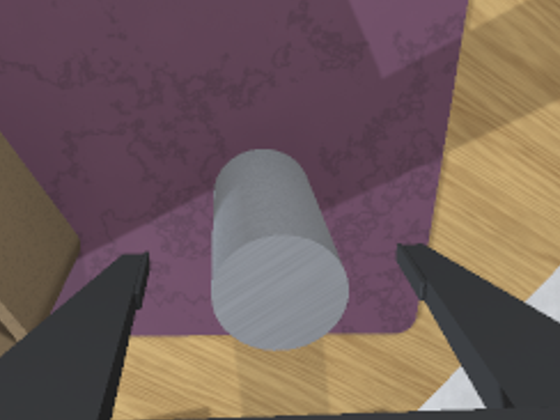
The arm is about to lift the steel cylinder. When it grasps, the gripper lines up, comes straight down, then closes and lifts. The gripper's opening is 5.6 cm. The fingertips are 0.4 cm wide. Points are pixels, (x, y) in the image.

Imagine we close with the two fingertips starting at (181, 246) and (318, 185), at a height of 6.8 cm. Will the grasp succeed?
No.
